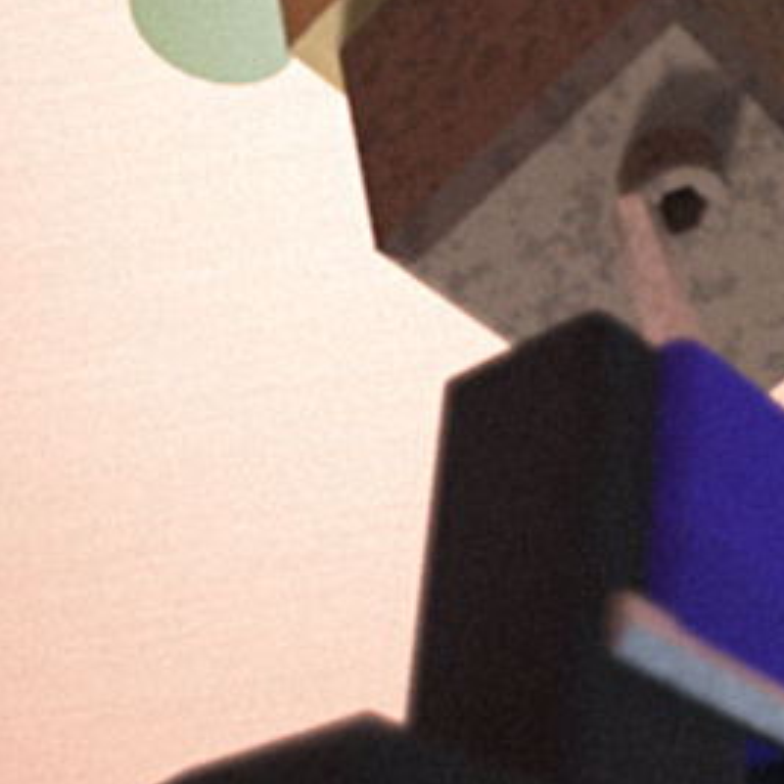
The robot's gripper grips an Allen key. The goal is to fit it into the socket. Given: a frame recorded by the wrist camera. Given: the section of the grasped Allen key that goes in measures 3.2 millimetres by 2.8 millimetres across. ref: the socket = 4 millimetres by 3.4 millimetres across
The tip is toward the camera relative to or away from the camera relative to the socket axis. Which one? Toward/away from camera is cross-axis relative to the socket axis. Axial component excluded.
toward

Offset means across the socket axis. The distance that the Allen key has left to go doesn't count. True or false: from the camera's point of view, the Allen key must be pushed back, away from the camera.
True

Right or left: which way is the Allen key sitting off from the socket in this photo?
left

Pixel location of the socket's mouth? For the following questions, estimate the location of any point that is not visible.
[682, 210]

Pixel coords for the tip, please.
[633, 212]

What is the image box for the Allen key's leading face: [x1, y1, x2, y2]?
[609, 191, 656, 232]

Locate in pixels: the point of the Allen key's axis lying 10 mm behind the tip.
[667, 315]

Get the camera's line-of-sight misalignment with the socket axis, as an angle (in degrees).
39

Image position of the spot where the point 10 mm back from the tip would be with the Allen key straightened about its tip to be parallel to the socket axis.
[666, 315]

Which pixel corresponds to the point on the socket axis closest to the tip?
[703, 271]

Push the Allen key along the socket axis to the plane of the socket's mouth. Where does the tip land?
[613, 149]

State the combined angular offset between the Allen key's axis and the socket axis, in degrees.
0
